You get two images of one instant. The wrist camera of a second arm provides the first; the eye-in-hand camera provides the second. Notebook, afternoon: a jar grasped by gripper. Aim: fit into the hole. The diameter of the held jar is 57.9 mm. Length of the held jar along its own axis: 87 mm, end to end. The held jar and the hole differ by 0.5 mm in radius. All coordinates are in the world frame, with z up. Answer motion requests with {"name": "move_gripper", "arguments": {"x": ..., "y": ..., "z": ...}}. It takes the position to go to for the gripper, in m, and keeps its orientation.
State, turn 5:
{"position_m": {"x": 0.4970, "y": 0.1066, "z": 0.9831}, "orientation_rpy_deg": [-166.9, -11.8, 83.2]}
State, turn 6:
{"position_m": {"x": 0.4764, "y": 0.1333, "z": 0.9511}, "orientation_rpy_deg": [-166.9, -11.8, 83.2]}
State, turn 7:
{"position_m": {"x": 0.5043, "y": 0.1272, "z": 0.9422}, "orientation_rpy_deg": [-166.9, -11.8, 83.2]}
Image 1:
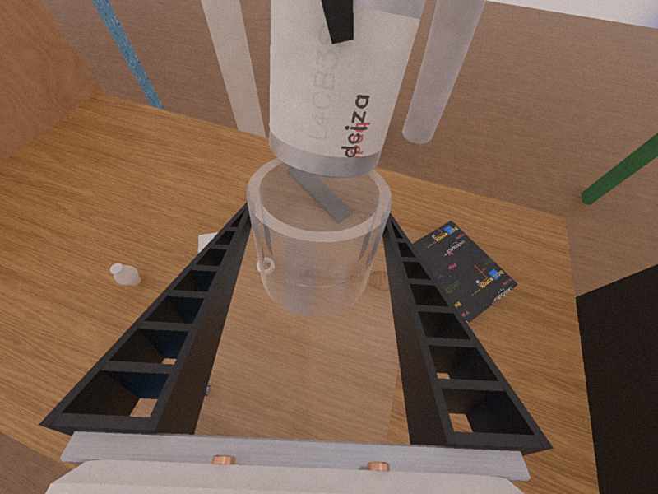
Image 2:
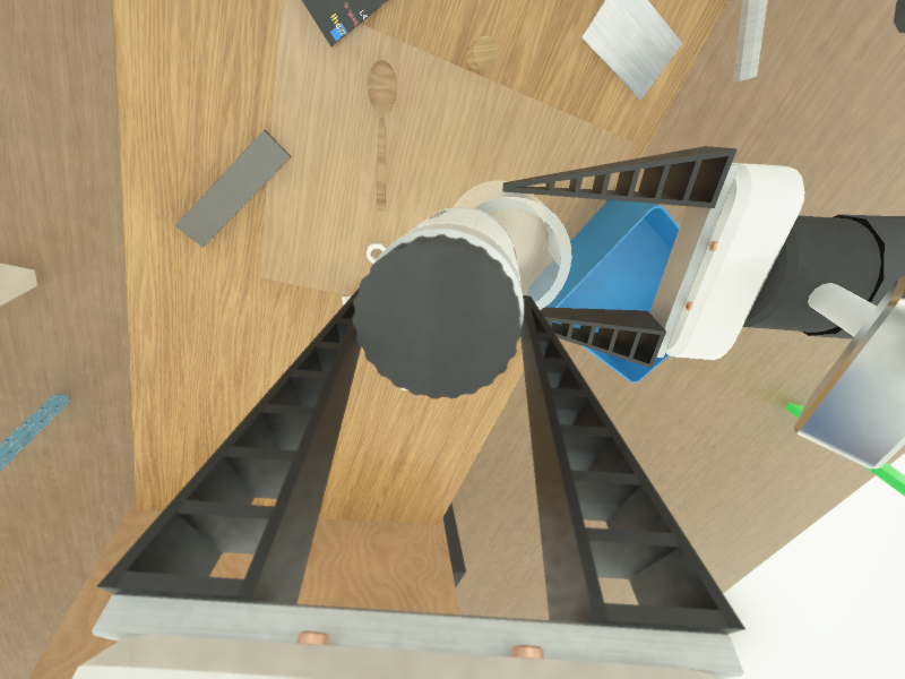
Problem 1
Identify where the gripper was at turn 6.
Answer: {"x": 0.4764, "y": 0.1333, "z": 0.9511}

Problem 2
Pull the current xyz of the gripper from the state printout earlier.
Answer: {"x": 0.5043, "y": 0.1272, "z": 0.9422}

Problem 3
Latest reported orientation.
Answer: [-166.9, -11.8, 83.2]
